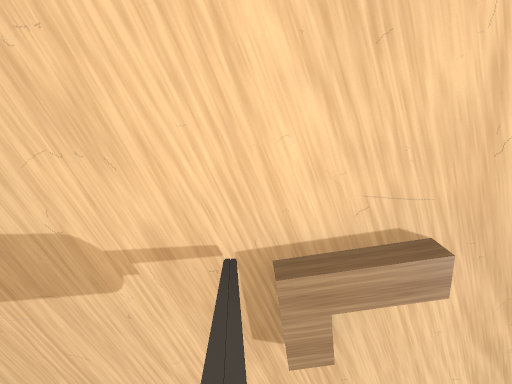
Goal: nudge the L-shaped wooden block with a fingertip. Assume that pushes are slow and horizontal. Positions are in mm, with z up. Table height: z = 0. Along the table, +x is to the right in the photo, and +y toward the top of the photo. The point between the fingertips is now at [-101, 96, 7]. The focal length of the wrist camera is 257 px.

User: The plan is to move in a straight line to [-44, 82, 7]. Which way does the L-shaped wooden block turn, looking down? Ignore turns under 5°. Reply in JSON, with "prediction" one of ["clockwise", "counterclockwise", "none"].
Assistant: {"prediction": "clockwise"}
